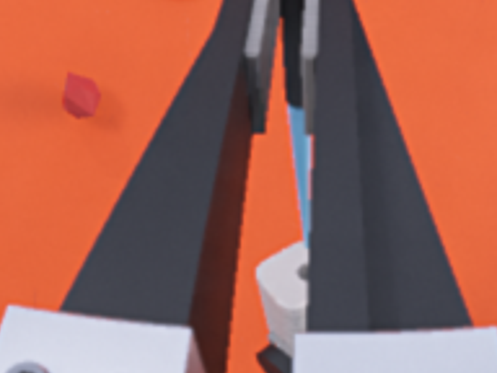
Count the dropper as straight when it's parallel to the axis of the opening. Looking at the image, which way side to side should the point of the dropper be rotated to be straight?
Right
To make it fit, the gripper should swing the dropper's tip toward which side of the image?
Right
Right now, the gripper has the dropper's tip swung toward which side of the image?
Left
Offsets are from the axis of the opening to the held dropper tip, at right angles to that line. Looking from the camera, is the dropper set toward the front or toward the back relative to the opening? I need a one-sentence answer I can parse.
It is set toward the back.
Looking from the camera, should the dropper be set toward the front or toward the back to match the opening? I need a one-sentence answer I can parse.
It should be set toward the front.
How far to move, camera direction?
7.9 mm toward the camera.
